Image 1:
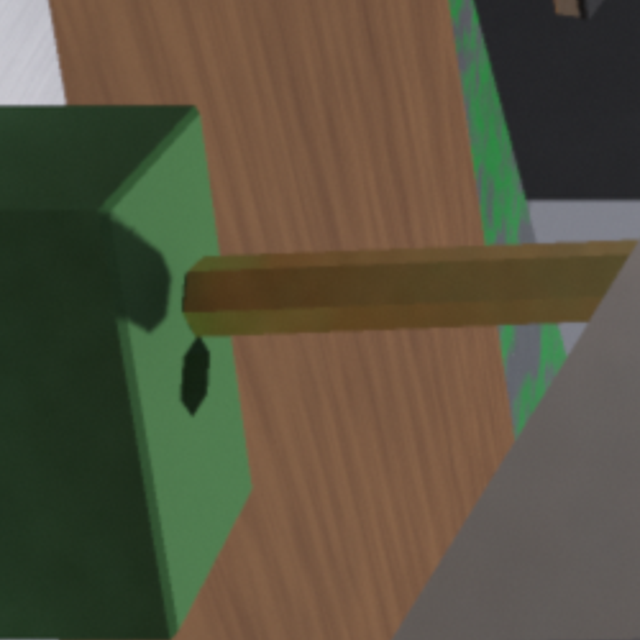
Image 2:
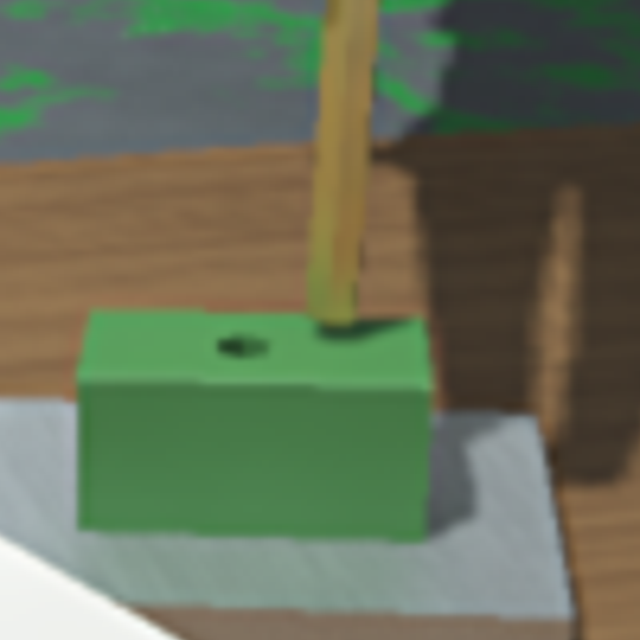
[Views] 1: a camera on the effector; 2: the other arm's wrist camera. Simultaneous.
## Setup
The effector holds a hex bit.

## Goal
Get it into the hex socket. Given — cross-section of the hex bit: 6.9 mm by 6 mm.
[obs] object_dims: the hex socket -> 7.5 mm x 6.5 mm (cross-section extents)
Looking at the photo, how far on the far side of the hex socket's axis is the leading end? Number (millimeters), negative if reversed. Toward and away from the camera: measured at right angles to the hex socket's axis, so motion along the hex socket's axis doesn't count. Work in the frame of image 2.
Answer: 4
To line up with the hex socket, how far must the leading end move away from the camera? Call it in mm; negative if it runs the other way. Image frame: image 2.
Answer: -4
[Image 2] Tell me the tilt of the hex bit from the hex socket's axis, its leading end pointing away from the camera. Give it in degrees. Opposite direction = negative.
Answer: 0
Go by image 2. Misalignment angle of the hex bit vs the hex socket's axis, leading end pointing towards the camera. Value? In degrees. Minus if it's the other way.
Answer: 0
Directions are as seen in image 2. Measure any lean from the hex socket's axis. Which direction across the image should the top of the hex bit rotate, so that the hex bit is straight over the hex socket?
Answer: Left
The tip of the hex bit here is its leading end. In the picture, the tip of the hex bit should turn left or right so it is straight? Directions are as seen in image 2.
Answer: right
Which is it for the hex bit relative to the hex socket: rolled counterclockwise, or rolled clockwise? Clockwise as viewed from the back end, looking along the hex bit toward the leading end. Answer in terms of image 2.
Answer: Clockwise
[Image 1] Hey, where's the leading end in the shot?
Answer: [195, 296]
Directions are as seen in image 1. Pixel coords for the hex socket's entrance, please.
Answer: [195, 375]
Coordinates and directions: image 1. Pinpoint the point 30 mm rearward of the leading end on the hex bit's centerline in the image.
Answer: [541, 283]
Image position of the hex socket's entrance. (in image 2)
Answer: [243, 347]
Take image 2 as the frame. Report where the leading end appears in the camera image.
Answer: [330, 316]
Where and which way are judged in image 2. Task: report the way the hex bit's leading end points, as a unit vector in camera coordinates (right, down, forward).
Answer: [0.01, 0.88, 0.47]
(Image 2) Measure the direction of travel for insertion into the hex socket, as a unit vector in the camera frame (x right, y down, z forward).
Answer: [0.06, 0.88, 0.47]
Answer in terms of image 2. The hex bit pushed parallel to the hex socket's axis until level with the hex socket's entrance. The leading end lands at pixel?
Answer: [330, 336]
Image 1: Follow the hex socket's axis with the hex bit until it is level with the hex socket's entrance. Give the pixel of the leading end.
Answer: [163, 296]
